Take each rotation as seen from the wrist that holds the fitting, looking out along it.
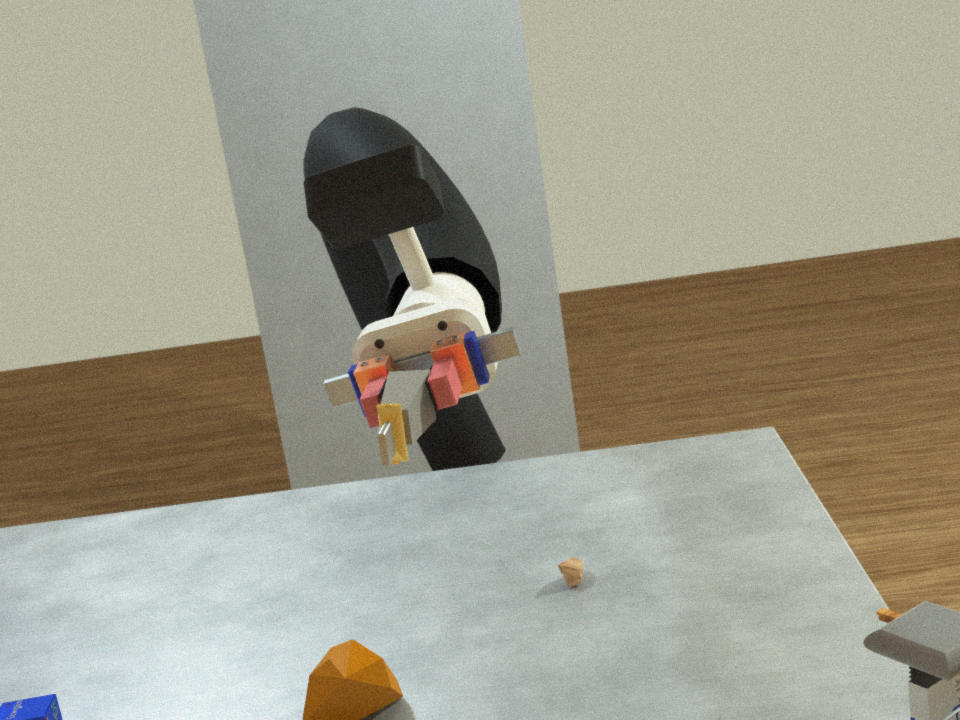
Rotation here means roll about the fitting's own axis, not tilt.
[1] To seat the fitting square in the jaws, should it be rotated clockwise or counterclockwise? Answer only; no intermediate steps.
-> Clockwise
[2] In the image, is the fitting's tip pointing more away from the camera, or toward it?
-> Toward
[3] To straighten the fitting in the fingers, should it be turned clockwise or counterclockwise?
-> Clockwise
